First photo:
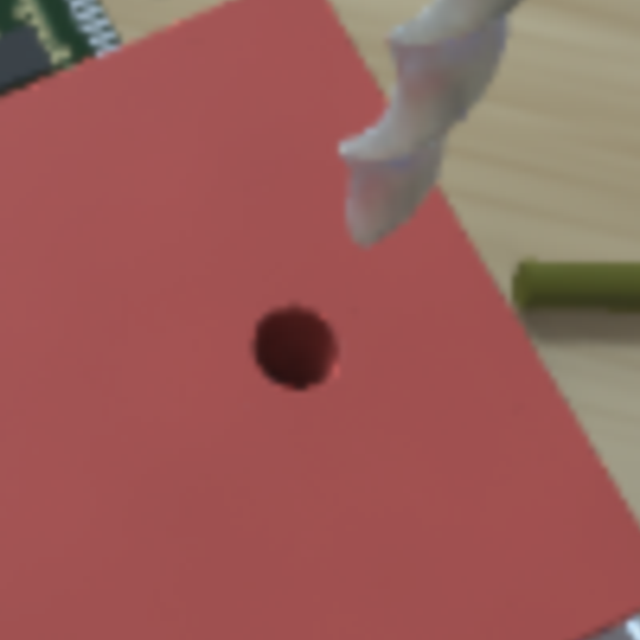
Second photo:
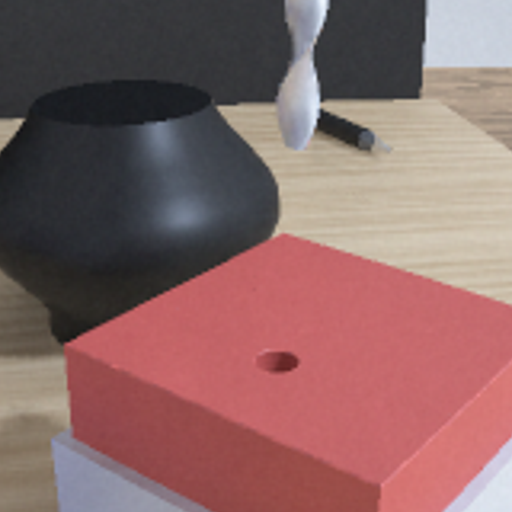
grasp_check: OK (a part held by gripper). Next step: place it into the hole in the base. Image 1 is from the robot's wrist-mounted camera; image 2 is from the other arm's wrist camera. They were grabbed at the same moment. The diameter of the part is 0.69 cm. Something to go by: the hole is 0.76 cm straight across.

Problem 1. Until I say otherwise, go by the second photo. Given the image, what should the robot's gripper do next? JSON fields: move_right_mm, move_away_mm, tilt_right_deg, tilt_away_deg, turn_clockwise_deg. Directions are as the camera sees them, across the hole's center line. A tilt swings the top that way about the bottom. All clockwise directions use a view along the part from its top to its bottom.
{"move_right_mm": -1.8, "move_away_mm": -2.9, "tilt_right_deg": -3, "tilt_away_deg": -2, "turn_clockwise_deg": 0}
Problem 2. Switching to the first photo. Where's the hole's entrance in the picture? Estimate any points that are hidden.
[296, 347]
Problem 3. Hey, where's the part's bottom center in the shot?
[368, 202]
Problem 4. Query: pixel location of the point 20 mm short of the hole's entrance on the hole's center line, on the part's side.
[348, 270]
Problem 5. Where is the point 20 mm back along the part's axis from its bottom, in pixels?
[425, 85]
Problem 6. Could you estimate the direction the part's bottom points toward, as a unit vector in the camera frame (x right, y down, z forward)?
[0.07, 0.29, 0.96]
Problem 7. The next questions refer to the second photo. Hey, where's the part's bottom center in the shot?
[294, 145]
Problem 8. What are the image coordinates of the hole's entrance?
[276, 360]
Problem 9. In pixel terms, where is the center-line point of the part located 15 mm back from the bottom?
[302, 53]
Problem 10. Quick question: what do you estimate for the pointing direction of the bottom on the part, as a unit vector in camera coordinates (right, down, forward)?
[-0.06, 0.89, 0.46]
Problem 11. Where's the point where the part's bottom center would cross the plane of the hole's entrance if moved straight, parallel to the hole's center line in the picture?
[286, 353]
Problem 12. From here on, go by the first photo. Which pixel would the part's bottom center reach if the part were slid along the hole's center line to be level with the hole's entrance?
[264, 364]
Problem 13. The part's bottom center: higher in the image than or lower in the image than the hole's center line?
Lower
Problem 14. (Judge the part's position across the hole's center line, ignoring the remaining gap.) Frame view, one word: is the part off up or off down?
down
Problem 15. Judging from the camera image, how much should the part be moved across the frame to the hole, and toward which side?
3.0 mm toward the right
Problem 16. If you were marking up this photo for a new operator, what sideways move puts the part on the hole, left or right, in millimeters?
Right, 3.0 mm
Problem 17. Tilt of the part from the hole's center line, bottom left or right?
Right
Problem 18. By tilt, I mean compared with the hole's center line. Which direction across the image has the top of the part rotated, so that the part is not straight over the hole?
Left
